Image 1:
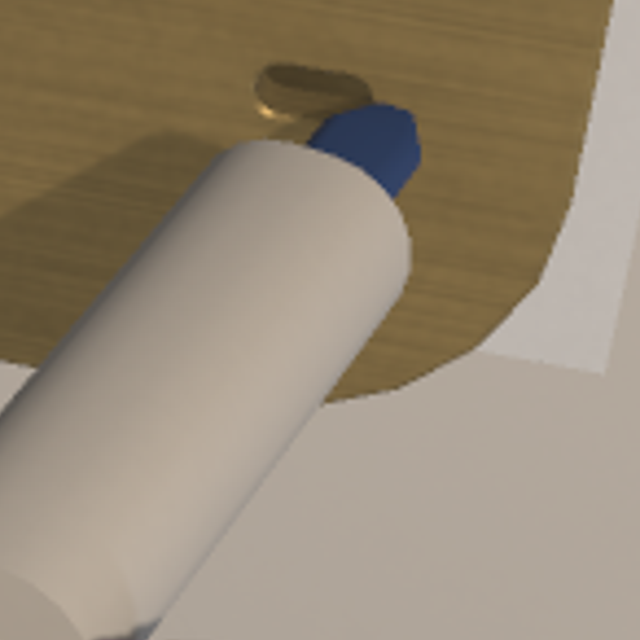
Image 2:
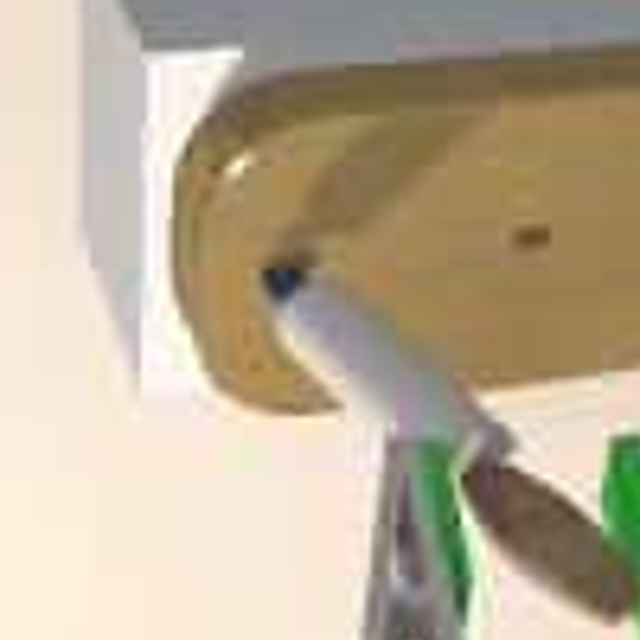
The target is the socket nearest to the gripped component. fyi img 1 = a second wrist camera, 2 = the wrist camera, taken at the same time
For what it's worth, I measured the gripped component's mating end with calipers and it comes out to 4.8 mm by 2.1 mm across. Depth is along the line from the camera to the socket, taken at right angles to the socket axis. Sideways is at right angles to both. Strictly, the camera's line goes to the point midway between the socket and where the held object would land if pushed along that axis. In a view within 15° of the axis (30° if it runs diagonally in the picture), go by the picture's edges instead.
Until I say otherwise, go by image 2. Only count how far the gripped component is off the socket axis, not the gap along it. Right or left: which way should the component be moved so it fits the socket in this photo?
right
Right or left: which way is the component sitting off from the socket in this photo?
left
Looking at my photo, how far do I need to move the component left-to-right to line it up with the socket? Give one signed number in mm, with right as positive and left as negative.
+3.3 mm
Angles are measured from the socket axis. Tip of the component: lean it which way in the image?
Right
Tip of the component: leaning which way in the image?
Left
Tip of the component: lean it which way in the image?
Right
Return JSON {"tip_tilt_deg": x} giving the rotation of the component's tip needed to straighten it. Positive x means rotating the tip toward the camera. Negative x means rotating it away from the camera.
{"tip_tilt_deg": -6}
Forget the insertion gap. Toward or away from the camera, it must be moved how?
Away from the camera
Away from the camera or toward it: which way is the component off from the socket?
toward
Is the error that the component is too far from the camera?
No
